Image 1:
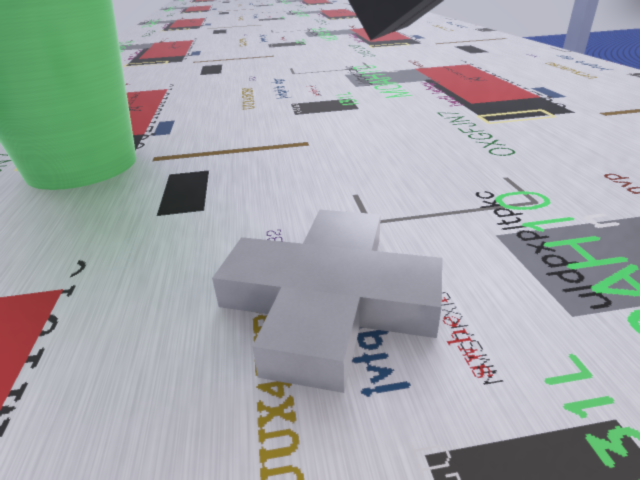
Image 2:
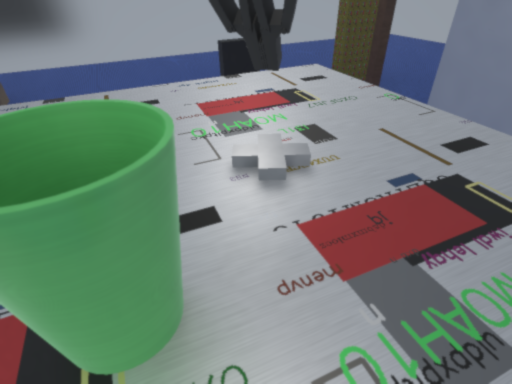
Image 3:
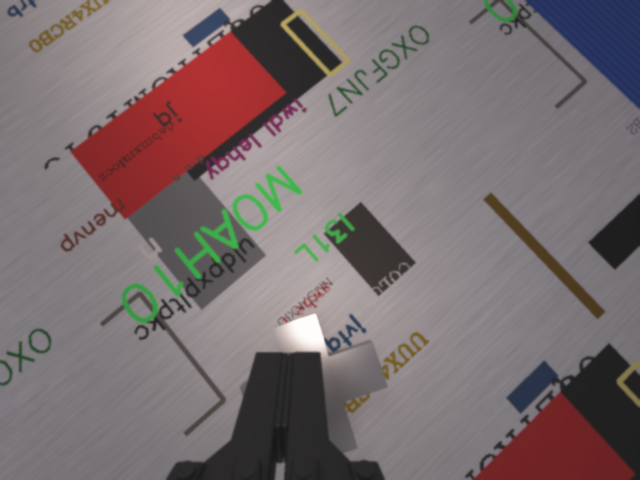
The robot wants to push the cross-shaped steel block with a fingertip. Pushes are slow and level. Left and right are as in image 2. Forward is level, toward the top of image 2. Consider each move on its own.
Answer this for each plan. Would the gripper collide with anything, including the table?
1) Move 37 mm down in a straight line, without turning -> No.
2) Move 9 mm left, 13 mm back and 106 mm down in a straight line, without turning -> Yes.
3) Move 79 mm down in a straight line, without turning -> Yes.
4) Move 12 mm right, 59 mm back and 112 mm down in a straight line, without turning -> Yes.
